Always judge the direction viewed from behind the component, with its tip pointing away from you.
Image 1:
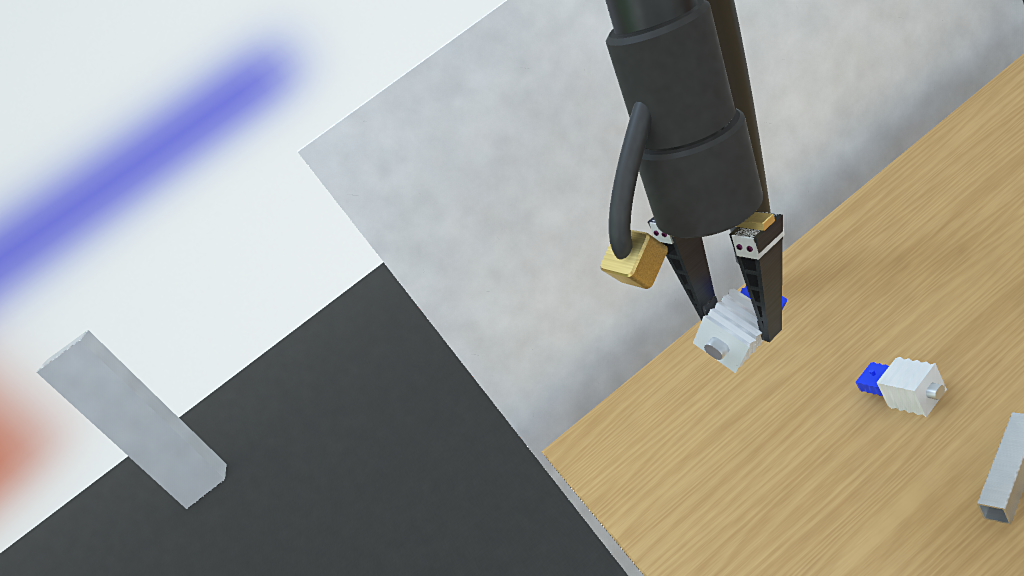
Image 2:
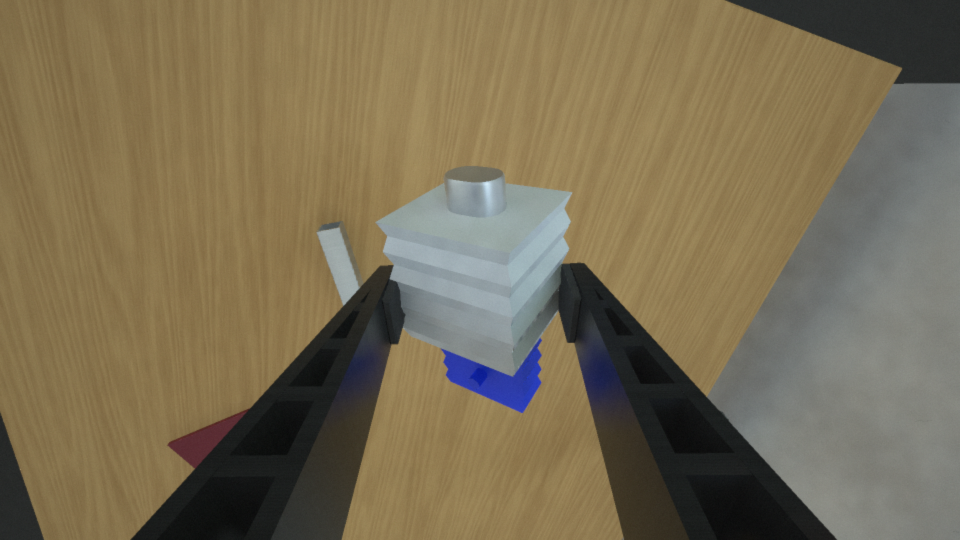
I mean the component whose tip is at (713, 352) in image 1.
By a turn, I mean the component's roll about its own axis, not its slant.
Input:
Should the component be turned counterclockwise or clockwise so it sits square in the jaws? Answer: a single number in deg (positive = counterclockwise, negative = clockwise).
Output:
-31
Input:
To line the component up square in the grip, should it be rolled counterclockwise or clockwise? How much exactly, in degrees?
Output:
clockwise, 31°
